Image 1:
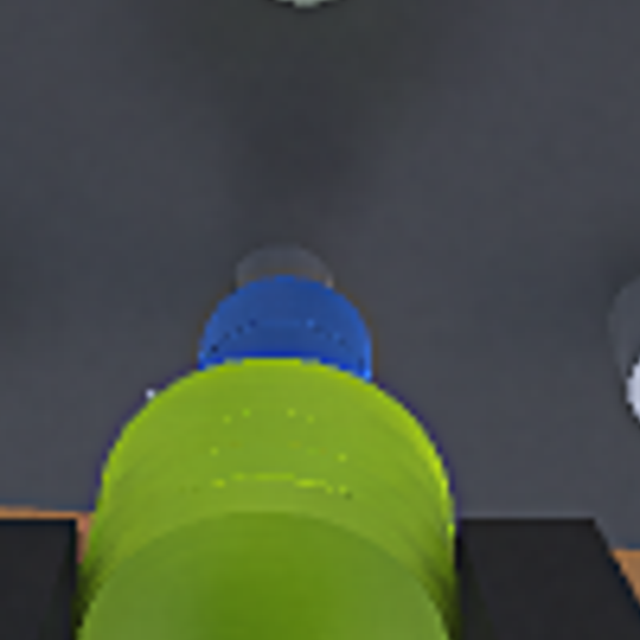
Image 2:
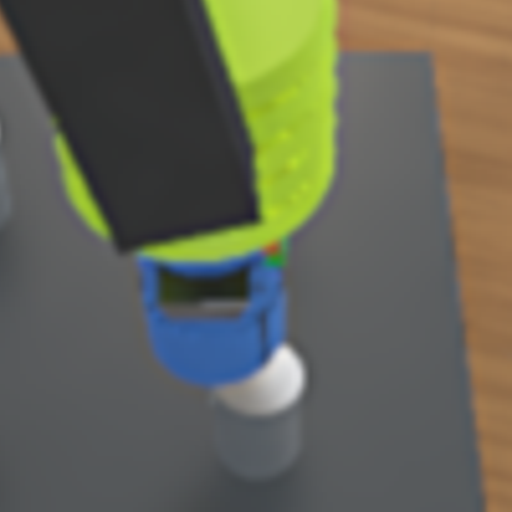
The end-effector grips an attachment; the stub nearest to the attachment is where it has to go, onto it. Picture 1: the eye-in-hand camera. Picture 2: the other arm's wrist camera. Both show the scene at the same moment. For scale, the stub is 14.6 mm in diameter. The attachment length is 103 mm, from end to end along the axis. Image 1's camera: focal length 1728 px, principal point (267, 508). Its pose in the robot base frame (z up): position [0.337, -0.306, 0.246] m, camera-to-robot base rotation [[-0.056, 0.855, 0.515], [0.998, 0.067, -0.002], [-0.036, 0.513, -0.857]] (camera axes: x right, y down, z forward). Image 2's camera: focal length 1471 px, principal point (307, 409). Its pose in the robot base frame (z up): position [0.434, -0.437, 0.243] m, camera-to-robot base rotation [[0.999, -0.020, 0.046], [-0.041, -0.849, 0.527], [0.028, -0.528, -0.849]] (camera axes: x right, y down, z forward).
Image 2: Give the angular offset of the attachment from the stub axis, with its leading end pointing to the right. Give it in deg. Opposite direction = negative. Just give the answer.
2
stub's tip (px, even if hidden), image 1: (277, 358)
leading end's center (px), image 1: (285, 355)
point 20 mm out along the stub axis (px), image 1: (272, 431)
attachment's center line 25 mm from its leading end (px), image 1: (279, 447)
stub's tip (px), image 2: (257, 376)
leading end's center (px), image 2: (217, 330)
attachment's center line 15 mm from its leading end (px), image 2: (211, 272)
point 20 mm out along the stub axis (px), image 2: (257, 304)
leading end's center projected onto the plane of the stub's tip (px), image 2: (219, 371)
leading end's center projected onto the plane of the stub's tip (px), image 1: (288, 315)
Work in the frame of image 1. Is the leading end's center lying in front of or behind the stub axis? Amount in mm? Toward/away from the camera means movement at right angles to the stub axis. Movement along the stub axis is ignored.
6 mm in front
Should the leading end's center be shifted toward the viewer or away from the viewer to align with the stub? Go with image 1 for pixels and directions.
away
